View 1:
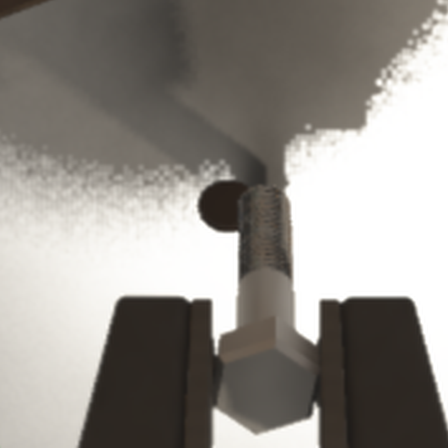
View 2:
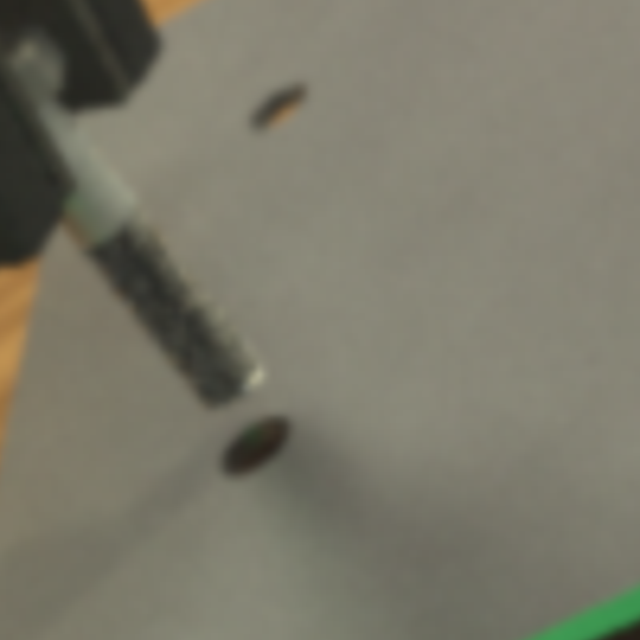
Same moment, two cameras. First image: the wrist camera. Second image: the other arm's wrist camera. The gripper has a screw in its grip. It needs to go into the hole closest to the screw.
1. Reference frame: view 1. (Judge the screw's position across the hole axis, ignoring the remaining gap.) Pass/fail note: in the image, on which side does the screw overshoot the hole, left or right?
Right

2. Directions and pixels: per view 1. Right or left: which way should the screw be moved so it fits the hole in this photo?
left

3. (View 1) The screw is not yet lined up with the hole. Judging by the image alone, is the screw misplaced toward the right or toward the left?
Toward the right

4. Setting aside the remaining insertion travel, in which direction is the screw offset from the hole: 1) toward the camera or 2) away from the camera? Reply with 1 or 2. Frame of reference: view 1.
1

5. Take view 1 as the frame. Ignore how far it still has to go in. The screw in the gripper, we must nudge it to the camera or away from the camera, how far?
Away from the camera, 1.7 mm.

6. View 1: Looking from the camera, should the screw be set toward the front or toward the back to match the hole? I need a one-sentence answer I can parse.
It should be set toward the back.
